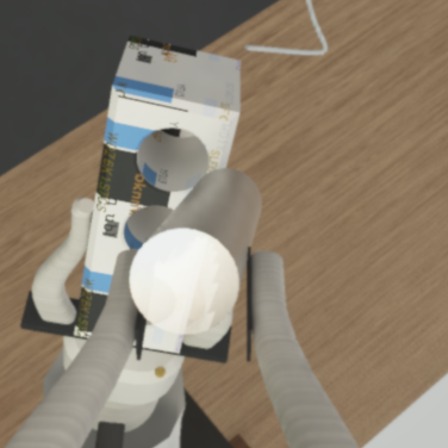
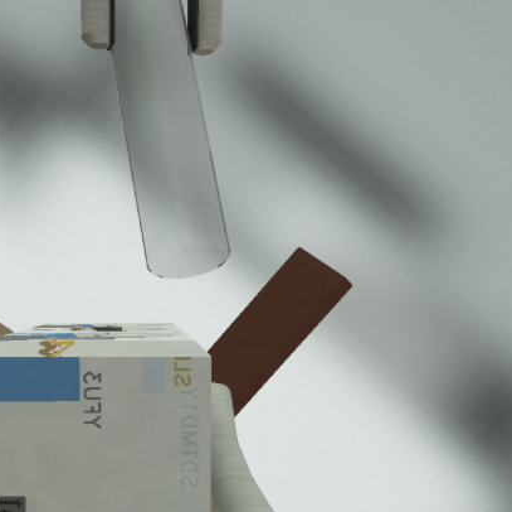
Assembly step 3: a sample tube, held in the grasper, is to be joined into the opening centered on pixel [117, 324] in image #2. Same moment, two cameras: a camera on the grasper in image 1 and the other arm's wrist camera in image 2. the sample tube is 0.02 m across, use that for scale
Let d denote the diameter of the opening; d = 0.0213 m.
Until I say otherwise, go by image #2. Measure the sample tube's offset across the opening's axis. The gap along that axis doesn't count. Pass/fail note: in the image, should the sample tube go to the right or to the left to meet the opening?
To the left
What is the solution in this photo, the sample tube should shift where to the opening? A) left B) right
A
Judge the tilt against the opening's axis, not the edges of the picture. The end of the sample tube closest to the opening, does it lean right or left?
It leans right.
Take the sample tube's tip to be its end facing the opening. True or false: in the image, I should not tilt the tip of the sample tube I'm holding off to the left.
False
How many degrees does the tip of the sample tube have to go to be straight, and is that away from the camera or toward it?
20°, away from the camera
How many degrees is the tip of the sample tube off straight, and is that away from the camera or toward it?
20°, toward the camera
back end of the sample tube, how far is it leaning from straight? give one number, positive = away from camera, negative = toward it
+20°
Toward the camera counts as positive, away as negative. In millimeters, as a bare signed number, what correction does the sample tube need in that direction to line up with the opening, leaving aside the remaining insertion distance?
-1.3
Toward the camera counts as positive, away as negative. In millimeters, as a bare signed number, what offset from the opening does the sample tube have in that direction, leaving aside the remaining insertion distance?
1.3
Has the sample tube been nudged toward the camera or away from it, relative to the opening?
Toward it
